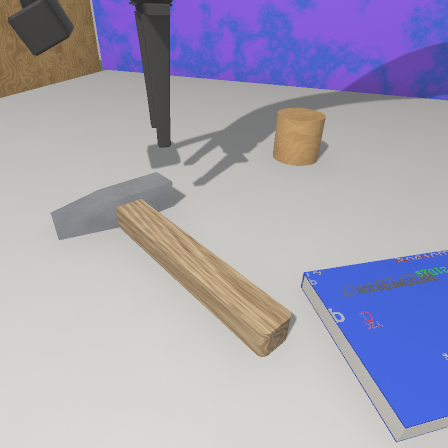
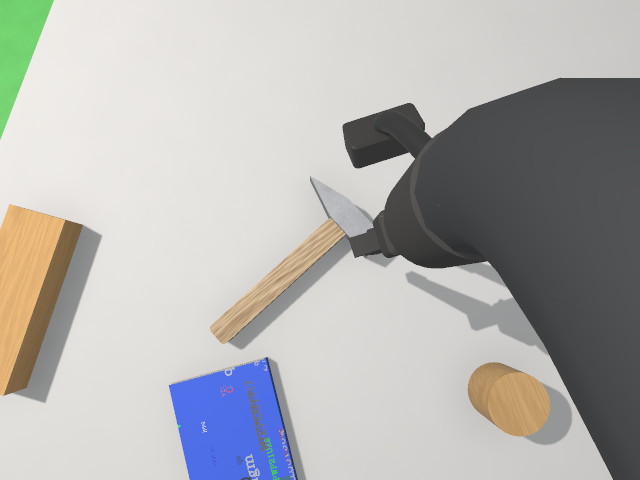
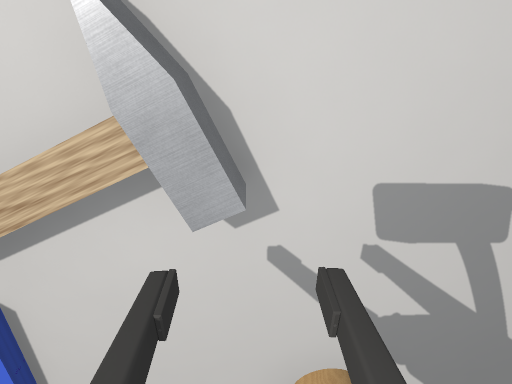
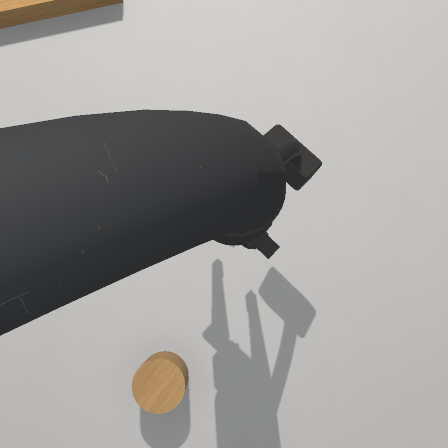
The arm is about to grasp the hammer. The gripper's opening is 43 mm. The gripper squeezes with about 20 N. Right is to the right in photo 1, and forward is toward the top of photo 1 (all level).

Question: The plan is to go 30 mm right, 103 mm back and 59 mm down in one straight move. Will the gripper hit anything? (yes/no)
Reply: yes
